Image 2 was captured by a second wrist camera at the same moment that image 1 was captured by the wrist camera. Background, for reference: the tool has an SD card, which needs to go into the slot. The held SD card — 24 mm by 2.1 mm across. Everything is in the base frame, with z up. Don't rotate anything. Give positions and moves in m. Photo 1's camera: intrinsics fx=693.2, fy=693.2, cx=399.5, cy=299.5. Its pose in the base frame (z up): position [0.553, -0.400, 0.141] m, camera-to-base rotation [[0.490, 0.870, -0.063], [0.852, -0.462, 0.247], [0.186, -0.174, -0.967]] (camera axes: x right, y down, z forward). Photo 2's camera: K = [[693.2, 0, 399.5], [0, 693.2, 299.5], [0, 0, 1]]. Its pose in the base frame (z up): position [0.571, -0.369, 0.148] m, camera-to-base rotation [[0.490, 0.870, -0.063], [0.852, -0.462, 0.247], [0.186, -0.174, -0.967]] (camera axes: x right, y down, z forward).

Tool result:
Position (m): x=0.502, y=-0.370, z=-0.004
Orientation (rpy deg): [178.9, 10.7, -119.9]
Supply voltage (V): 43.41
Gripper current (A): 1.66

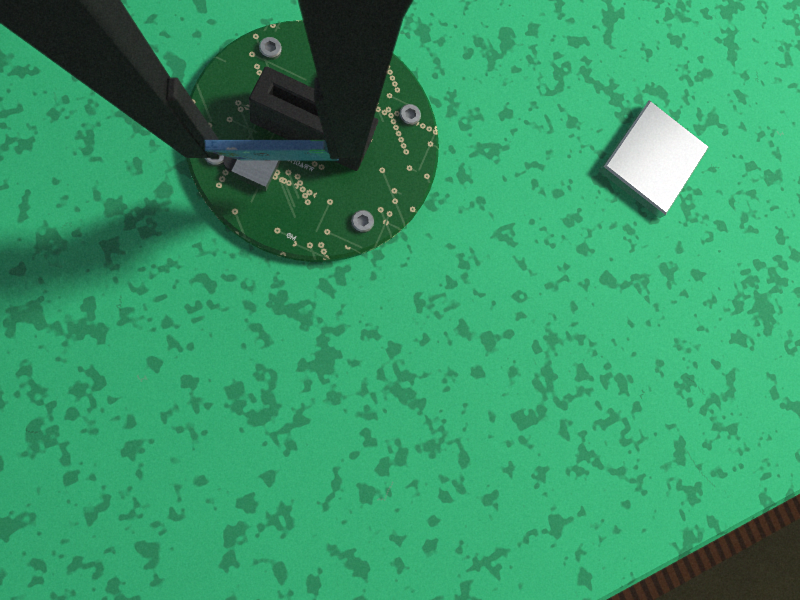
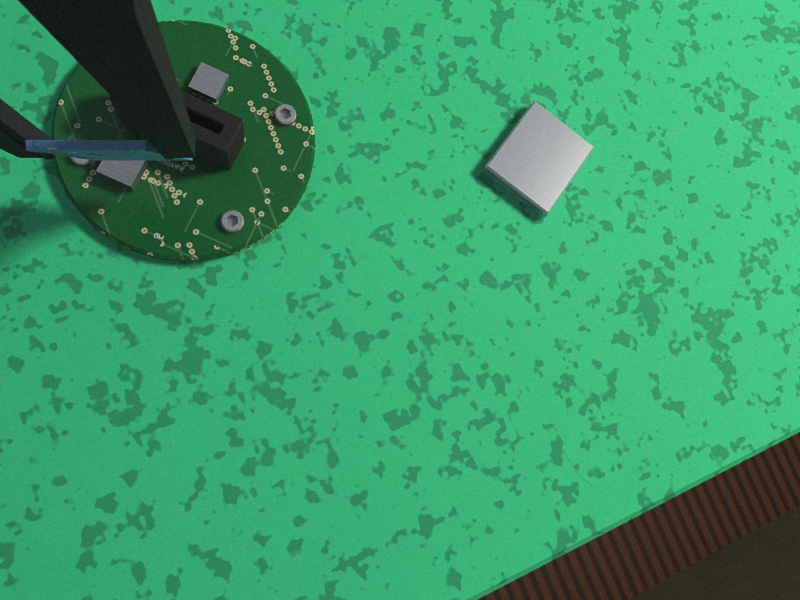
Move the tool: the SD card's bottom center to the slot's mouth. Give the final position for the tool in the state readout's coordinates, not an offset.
x=0.491, y=-0.357, z=-0.011

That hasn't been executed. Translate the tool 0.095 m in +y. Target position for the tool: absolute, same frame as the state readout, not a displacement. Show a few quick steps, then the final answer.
Now at x=0.502, y=-0.370, z=-0.004
Move by x=0.000, y=0.095, z=0.000
x: 0.502 + 0.000 = 0.502
y: -0.370 + 0.095 = -0.275
z: -0.004 + 0.000 = -0.004
So: x=0.502, y=-0.275, z=-0.004
